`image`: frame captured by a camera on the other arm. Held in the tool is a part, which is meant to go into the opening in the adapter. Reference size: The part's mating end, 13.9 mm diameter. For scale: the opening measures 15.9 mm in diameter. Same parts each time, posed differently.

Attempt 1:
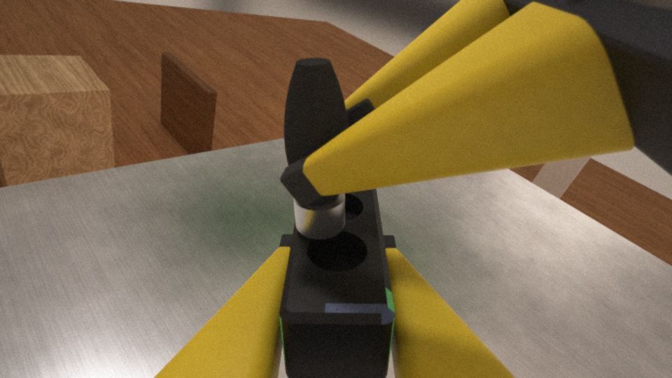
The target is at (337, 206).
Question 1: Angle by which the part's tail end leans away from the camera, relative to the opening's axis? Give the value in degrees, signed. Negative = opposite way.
0
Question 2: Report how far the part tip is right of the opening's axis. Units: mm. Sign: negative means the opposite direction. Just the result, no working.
-5.0

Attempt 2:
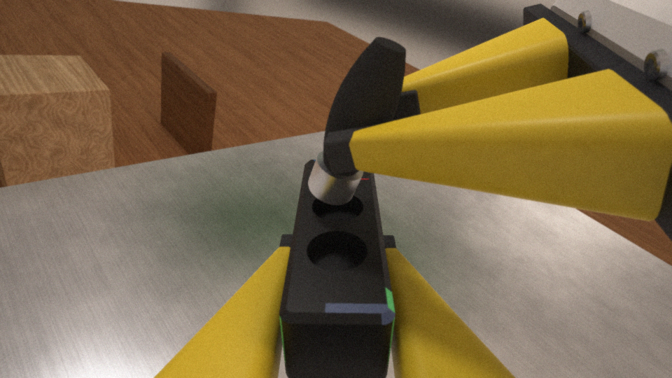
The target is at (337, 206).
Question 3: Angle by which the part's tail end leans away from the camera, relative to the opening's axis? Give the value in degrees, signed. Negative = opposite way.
-7
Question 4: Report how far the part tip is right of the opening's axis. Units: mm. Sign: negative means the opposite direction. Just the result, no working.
-2.3

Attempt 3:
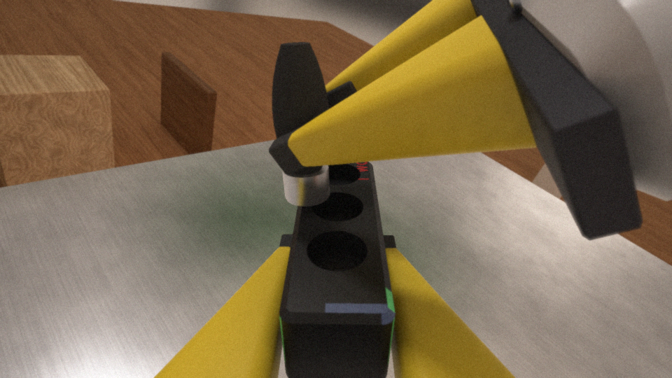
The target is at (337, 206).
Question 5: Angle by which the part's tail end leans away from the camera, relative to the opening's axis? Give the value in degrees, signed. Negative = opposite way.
+6
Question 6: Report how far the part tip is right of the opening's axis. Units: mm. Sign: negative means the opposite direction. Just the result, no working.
-9.2

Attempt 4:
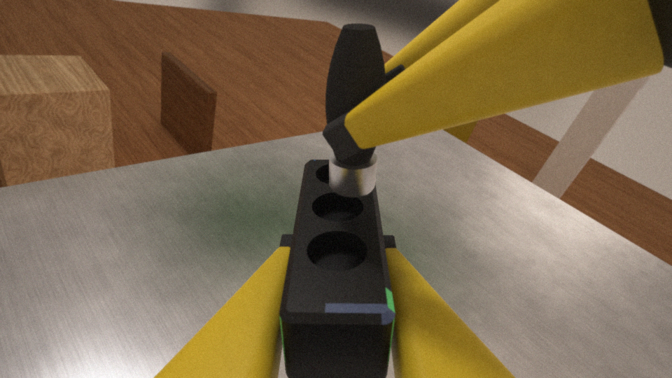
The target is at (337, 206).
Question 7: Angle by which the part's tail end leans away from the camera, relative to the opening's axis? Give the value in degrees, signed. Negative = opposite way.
-3
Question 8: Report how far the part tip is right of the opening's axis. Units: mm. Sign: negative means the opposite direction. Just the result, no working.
+4.2

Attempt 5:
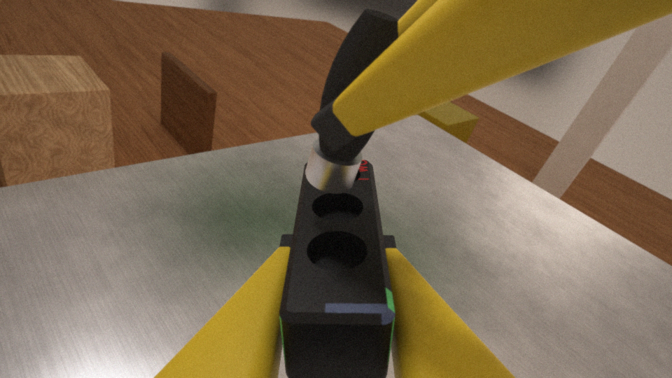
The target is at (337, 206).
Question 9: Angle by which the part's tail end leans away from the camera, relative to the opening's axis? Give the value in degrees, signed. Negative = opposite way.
-4
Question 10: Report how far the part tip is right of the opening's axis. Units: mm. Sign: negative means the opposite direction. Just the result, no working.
-2.6
